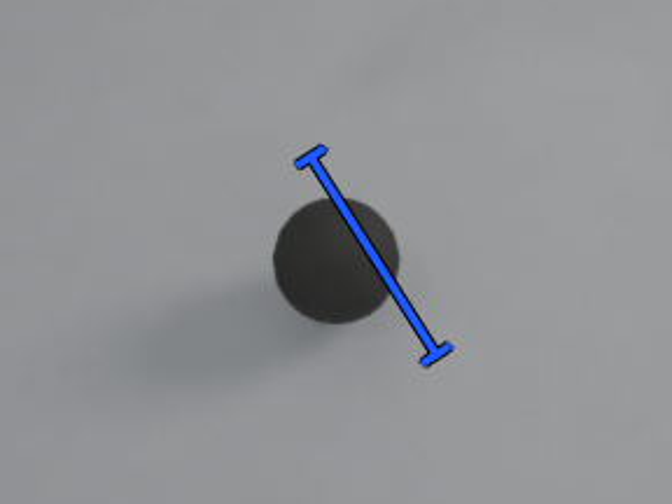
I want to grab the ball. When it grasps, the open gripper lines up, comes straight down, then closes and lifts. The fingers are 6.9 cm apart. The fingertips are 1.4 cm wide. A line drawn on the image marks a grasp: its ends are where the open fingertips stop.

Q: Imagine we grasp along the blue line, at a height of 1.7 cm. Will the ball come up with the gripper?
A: Yes
